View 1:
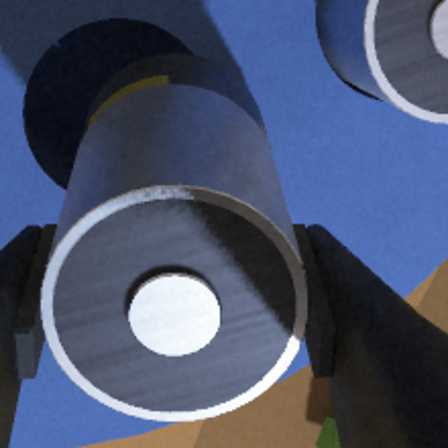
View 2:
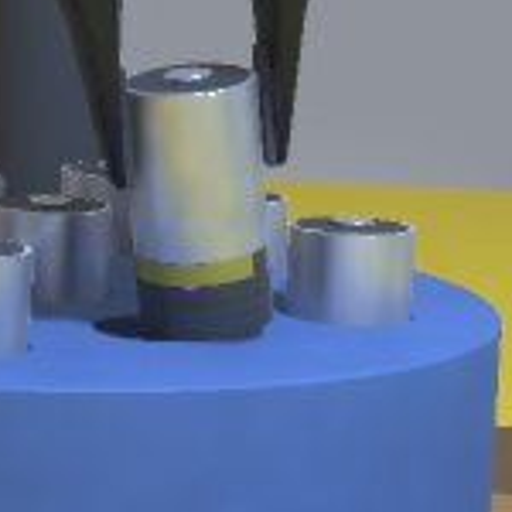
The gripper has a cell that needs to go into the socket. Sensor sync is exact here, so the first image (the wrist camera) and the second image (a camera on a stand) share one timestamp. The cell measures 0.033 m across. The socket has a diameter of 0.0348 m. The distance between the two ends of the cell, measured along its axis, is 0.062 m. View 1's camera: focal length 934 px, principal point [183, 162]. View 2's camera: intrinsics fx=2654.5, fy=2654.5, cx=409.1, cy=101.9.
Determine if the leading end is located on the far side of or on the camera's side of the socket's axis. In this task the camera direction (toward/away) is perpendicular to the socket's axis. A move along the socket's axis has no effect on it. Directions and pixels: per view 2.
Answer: Camera's side
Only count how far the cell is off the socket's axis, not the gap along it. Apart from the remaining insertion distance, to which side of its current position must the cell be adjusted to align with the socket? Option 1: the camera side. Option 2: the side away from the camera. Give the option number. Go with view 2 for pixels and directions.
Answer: 2
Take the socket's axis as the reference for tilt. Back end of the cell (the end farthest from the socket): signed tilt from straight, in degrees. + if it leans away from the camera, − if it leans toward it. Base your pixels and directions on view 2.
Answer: -8°
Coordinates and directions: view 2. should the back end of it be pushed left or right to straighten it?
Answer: right
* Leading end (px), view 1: [174, 140]
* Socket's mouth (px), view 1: [119, 113]
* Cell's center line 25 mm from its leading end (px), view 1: [174, 194]
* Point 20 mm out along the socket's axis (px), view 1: [131, 139]
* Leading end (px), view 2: [206, 319]
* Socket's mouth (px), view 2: [162, 328]
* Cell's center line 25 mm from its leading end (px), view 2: [199, 221]
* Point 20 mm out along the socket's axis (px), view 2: [166, 247]
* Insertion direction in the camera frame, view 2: [-0.06, 0.99, 0.09]
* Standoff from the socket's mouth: 3.0 mm
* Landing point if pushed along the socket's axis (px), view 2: [206, 331]
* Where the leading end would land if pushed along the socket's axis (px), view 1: [172, 136]
